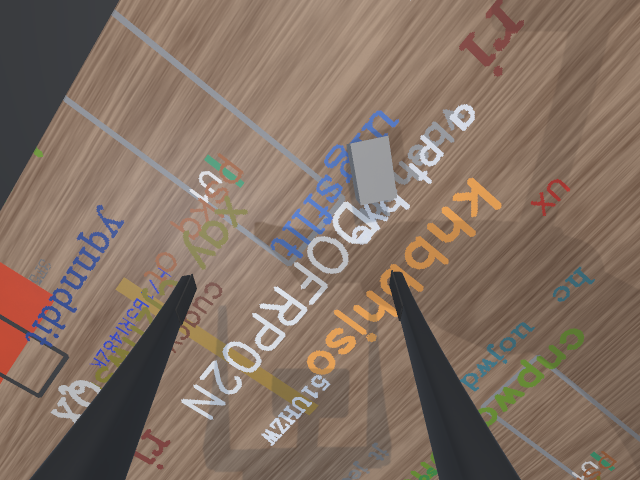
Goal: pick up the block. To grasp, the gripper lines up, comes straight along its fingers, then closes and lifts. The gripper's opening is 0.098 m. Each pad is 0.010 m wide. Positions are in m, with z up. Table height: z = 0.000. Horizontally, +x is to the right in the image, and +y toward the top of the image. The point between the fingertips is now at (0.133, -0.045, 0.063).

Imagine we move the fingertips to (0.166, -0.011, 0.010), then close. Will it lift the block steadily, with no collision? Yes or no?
Yes

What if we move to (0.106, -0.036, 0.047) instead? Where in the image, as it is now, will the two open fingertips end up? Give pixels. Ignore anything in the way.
(154, 255) and (336, 252)

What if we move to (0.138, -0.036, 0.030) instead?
(222, 246) and (388, 243)

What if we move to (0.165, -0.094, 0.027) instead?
(272, 331) and (424, 328)

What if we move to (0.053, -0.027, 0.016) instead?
(89, 226) and (247, 223)

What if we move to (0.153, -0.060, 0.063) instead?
(238, 309) and (428, 305)

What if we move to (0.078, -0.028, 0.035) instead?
(112, 235) and (285, 232)

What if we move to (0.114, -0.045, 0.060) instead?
(160, 279) and (352, 275)

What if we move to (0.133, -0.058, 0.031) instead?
(215, 282) and (377, 279)
